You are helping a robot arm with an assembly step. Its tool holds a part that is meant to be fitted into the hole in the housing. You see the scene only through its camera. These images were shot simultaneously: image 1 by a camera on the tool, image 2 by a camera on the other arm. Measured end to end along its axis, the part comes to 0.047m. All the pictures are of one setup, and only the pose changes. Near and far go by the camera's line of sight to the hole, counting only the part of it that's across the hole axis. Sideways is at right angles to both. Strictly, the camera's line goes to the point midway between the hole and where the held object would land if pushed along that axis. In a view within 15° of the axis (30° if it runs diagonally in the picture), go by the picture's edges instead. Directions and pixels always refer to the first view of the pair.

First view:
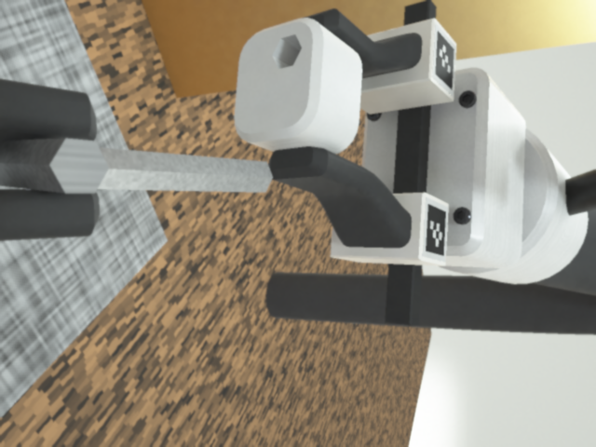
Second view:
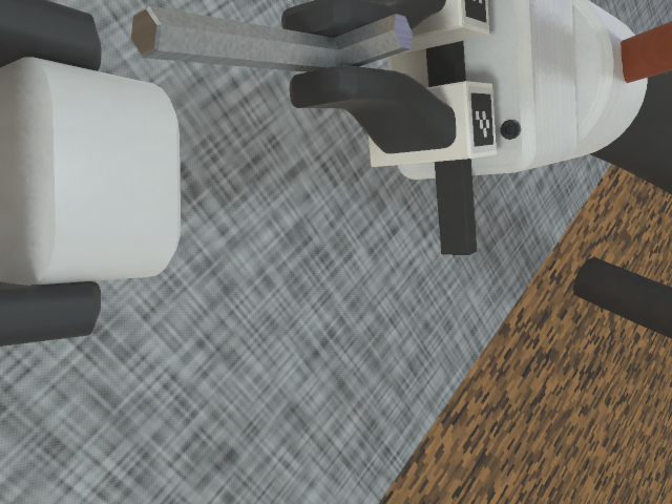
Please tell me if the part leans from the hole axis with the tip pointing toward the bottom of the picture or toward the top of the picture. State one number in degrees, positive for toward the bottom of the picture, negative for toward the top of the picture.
-10

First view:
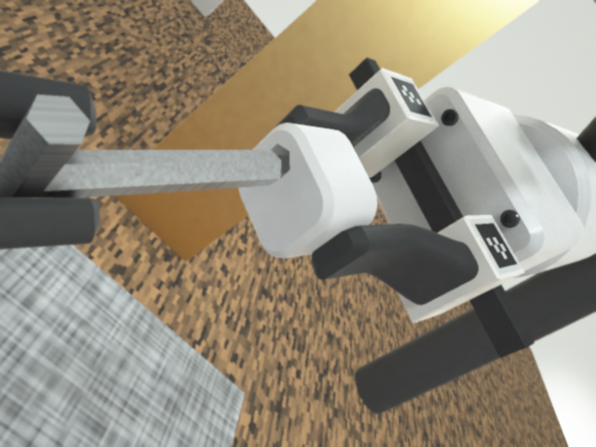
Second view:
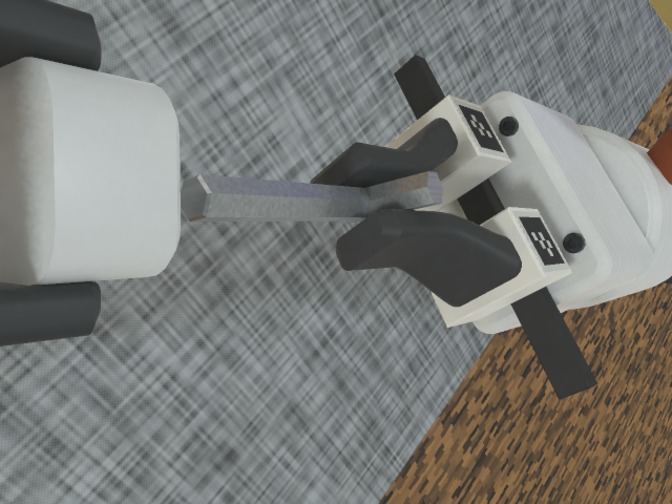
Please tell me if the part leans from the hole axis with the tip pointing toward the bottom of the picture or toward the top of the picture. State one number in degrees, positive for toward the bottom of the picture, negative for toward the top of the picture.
-4
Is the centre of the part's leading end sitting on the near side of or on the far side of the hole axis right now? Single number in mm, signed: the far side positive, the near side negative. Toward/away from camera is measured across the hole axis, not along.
-3.3

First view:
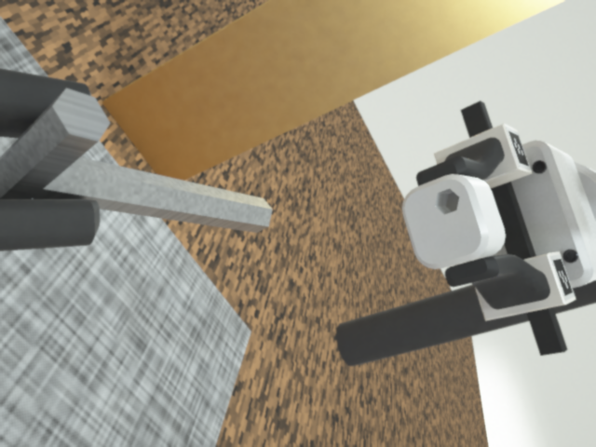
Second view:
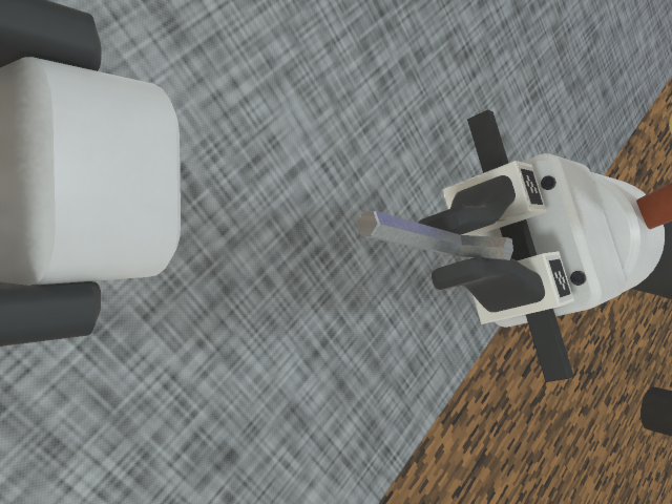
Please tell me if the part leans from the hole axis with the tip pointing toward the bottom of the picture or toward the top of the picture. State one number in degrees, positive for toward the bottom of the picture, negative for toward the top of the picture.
7
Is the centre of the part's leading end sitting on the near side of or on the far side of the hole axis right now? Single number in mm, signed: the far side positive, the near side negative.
11.3

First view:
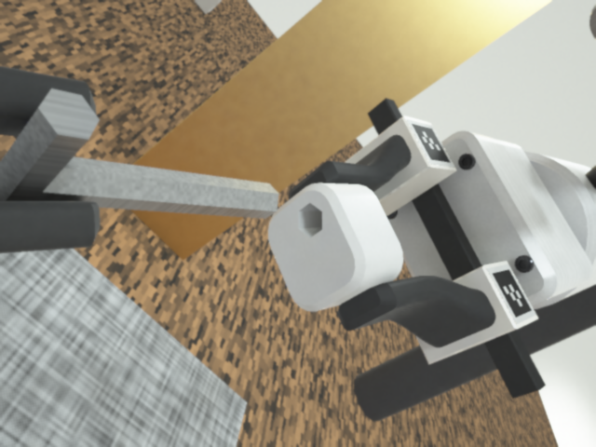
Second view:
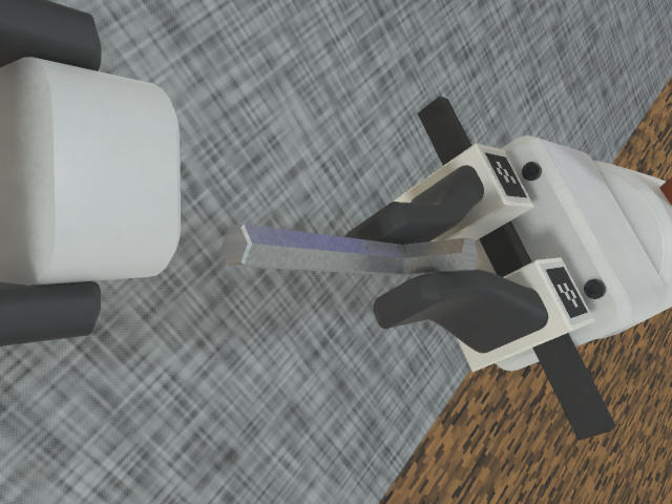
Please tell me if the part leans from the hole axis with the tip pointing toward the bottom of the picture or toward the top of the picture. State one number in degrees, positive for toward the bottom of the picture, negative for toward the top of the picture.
5

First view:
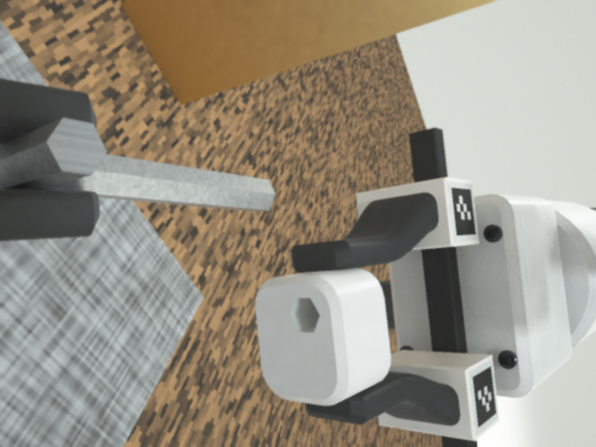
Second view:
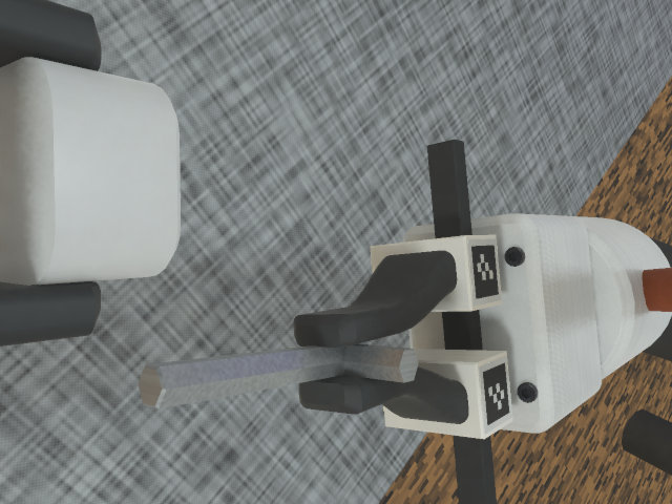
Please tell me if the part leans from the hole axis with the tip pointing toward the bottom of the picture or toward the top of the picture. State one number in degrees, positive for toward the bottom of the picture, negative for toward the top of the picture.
5
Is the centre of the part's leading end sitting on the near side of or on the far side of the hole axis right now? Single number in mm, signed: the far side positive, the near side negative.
4.6
